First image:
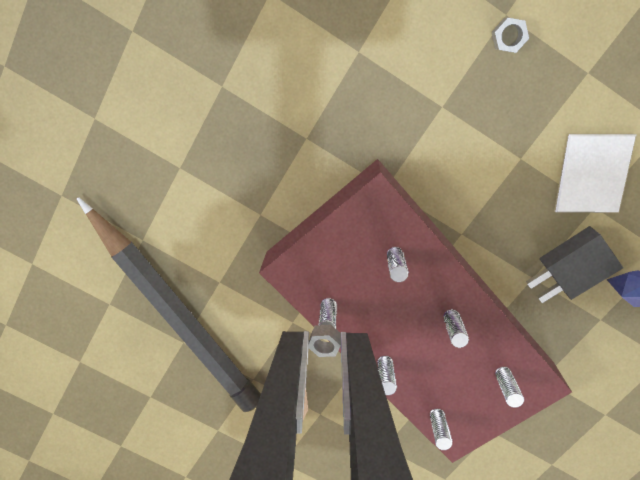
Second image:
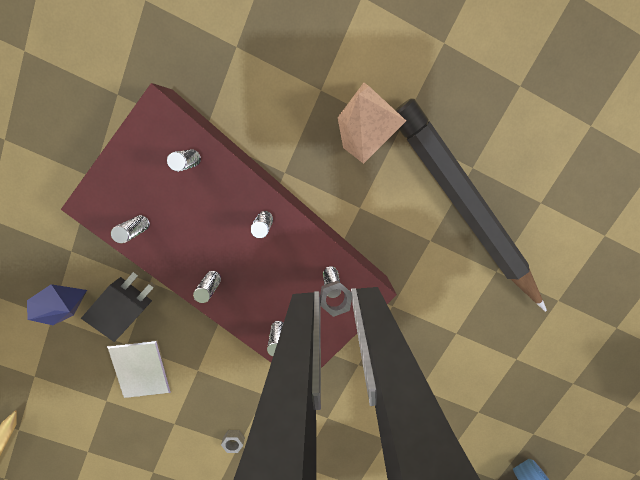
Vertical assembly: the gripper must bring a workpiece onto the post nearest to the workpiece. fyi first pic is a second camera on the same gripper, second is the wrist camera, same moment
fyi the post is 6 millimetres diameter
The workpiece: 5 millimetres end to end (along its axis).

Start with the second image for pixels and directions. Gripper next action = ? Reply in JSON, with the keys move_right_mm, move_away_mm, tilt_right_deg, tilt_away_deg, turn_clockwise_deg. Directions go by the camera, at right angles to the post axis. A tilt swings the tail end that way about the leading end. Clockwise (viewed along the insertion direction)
{"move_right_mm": -0.1, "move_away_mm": -0.2, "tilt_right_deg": -6, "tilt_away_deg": 13, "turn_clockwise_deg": 0}
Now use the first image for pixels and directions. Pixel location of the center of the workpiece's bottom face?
x=326, y=334
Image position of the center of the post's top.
x=327, y=328
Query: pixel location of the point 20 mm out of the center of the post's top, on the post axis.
x=324, y=363
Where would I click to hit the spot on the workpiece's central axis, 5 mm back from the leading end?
x=324, y=346
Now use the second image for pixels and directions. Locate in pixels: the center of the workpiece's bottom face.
x=334, y=296
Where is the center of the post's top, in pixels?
x=333, y=290
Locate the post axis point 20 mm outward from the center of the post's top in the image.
x=337, y=319
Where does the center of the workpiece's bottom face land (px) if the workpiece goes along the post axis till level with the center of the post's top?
x=333, y=291
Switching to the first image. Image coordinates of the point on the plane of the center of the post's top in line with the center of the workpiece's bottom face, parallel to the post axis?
x=326, y=327
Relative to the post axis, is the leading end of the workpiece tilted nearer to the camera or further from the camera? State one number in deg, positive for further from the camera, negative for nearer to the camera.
-14
